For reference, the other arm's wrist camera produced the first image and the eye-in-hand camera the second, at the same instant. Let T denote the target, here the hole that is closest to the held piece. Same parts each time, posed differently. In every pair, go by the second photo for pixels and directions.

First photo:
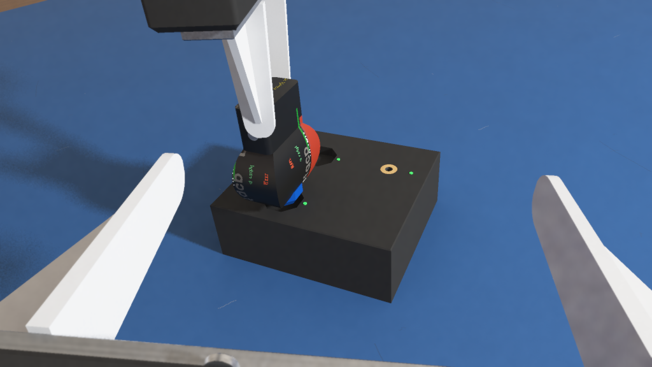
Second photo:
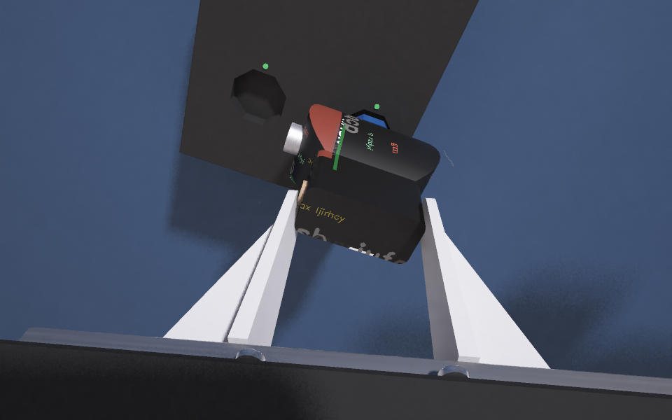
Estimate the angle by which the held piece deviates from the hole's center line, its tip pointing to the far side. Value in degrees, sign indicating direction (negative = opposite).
0

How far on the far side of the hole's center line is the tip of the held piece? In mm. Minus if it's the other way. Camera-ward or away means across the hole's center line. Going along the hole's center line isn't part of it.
0

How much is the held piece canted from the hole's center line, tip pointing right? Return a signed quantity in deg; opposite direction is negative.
0

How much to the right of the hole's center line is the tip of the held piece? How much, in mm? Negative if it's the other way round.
0

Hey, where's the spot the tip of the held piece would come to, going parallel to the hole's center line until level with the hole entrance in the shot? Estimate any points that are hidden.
[364, 135]

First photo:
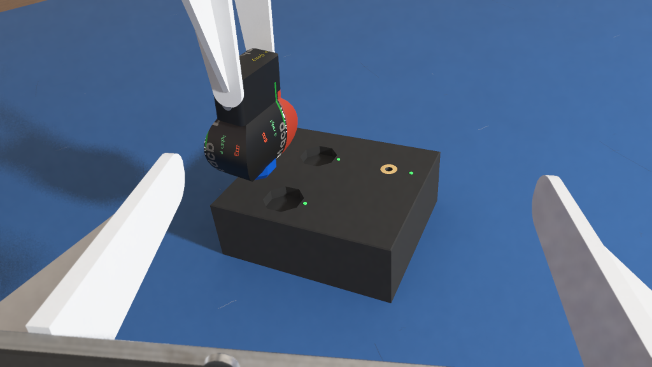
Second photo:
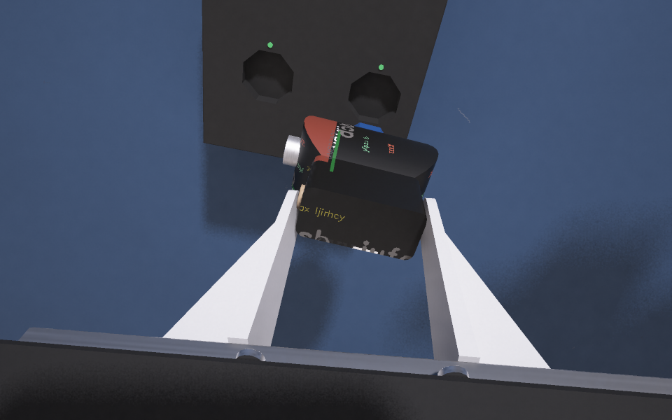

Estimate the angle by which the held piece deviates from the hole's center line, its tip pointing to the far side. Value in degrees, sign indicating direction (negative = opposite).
4

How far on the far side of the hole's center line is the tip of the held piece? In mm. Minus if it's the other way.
15

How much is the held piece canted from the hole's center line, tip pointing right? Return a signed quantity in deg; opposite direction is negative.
-1

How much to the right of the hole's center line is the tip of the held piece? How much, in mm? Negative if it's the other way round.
-3

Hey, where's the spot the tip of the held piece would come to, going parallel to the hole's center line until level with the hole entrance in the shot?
[364, 130]
